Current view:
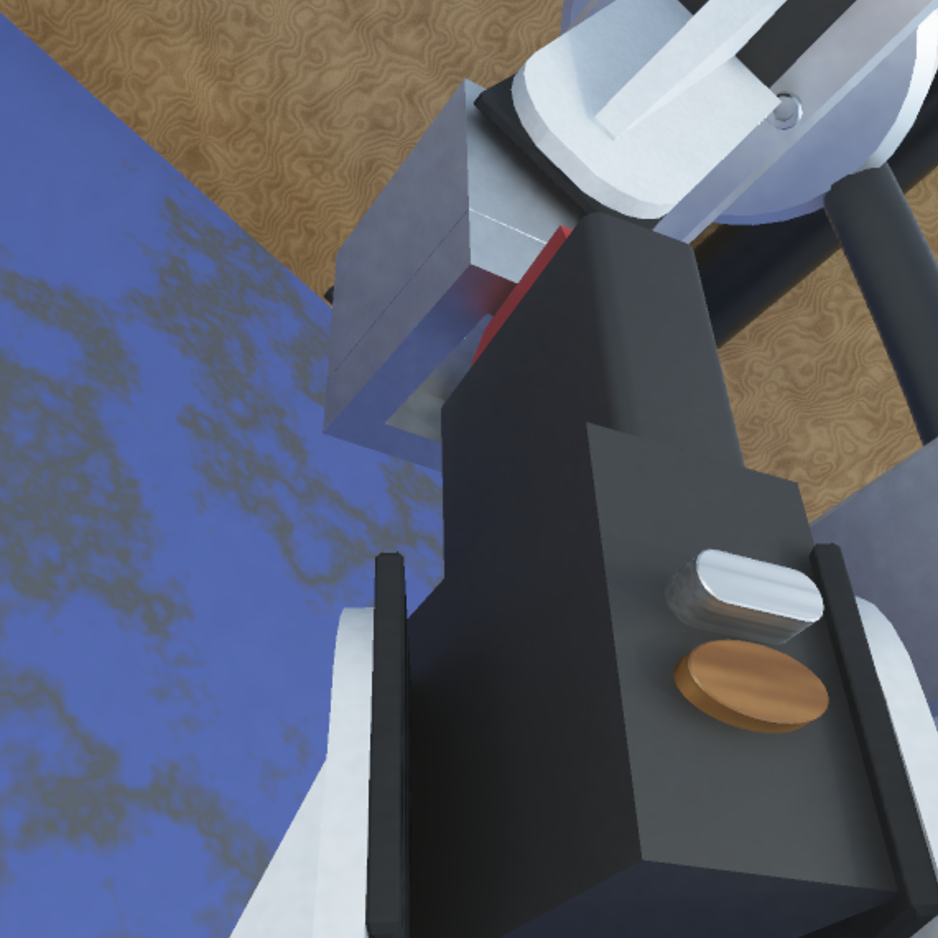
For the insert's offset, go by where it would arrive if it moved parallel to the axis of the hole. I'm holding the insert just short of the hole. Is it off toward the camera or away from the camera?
It's off toward the camera.

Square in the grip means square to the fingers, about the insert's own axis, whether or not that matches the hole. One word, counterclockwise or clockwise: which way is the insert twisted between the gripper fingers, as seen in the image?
clockwise

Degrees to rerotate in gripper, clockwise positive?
-25°

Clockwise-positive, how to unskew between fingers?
-25°

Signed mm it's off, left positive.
-7 mm

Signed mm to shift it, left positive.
7 mm

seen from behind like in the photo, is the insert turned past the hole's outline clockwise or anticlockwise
anticlockwise

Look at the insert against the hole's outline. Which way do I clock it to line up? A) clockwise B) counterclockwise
A
